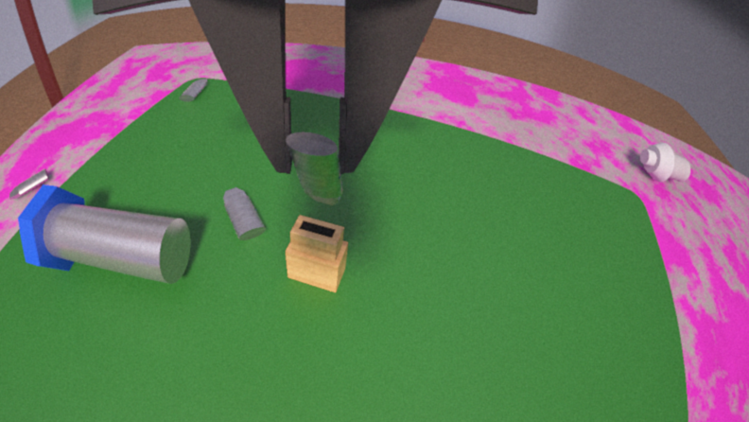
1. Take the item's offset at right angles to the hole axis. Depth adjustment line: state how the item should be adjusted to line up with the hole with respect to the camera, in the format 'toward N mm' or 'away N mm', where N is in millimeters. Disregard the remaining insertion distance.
away 2.3 mm

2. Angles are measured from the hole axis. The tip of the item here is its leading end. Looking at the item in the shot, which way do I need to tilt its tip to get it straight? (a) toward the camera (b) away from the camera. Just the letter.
a

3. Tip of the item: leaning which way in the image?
Right

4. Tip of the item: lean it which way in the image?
Left

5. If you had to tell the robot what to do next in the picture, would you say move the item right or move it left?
I'd say move it left.

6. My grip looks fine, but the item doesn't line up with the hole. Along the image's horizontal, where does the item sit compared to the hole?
To the right of it.

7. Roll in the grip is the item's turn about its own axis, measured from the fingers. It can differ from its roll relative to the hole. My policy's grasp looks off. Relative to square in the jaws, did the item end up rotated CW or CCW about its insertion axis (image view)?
CW

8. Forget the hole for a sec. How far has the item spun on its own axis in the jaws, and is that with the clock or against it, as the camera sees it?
20 degrees with the clock

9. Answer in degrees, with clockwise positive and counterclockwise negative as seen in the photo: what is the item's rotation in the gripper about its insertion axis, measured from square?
+20°
